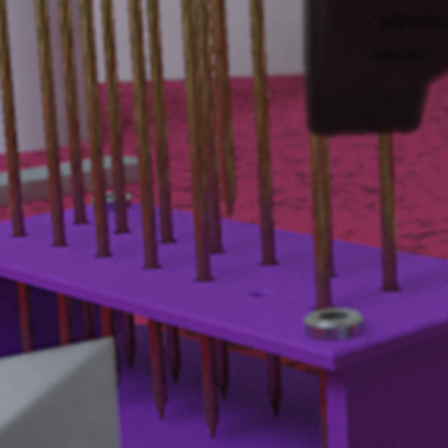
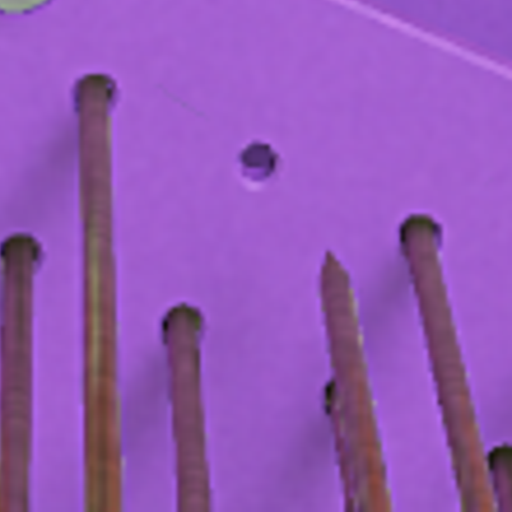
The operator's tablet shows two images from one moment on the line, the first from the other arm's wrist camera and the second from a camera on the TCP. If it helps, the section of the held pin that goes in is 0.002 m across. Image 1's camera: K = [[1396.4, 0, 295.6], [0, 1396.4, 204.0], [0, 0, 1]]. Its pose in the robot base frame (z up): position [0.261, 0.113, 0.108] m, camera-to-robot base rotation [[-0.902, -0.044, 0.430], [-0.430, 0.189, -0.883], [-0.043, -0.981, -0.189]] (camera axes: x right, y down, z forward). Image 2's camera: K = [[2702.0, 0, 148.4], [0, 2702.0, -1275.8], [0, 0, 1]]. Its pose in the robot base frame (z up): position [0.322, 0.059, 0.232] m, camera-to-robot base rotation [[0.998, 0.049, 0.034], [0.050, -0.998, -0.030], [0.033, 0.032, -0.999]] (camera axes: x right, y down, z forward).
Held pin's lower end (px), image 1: (230,218)
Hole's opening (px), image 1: (261,293)
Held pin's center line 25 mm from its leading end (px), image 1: (218,14)
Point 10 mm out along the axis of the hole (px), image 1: (257,214)
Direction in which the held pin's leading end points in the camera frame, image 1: [0.05, 0.98, 0.19]
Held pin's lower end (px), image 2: (329,252)
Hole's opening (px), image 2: (256,166)
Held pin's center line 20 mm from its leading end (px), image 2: (369,480)
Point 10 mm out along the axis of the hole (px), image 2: (269,261)
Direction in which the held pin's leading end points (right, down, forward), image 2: [-0.04, -0.03, 1.00]
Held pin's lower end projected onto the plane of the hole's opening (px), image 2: (314,163)
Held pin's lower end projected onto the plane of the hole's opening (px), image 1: (234,292)
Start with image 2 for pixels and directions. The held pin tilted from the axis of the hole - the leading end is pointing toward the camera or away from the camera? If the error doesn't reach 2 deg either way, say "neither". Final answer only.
neither
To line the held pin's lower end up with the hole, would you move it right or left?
Left
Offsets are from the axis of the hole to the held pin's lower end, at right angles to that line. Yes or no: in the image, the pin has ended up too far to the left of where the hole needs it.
No
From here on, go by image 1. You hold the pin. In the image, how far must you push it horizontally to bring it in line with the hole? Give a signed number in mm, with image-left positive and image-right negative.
-3.3 mm
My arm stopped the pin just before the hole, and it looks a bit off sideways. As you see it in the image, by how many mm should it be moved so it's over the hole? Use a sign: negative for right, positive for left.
-3.3 mm
